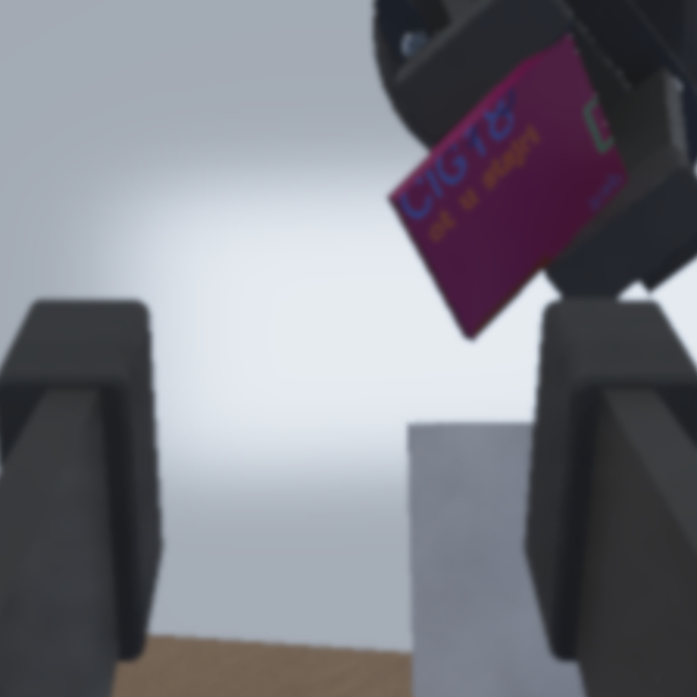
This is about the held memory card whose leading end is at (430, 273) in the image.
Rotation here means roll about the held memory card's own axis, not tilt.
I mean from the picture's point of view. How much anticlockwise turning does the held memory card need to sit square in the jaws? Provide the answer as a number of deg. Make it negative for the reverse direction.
+26
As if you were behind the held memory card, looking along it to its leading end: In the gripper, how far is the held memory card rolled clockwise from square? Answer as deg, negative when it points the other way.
-26
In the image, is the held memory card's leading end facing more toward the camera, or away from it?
toward
